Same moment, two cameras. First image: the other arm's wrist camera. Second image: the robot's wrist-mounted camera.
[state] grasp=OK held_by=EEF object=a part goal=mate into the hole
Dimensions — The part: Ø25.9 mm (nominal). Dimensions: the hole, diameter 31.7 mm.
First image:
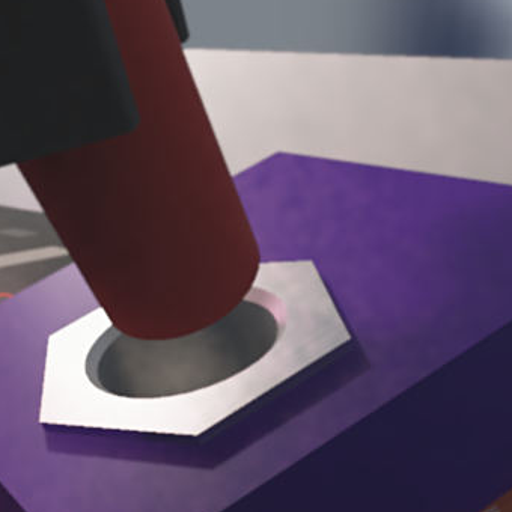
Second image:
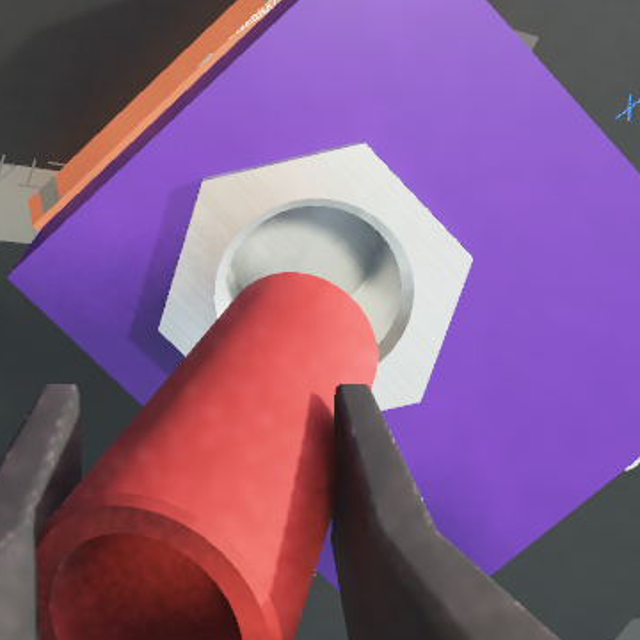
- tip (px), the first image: x=178, y=276
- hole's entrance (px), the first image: x=181, y=337
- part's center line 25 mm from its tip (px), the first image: x=118, y=153
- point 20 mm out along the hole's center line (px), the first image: x=148, y=232
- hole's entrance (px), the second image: x=314, y=294
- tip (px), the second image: x=297, y=348
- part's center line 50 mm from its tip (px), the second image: x=190, y=544
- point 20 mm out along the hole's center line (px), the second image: x=327, y=345
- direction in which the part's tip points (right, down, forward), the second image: [0.30, -0.15, 0.94]
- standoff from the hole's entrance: 13.3 mm
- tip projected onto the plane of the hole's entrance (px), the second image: x=291, y=314
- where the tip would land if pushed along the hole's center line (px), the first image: x=200, y=346
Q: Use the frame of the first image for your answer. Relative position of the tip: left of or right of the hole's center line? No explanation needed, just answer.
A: right
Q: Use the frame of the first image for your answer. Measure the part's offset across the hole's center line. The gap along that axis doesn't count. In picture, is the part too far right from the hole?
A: Yes
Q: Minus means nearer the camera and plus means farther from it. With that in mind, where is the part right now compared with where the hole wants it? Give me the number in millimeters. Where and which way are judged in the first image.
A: -4.9 mm
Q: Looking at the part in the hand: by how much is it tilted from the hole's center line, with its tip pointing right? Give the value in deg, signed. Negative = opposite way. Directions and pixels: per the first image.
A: +7
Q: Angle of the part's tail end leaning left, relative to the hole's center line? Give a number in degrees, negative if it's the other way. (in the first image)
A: +7
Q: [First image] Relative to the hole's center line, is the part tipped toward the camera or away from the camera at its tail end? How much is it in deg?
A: toward, 16°
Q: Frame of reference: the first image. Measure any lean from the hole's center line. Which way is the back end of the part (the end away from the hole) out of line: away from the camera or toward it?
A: Toward it
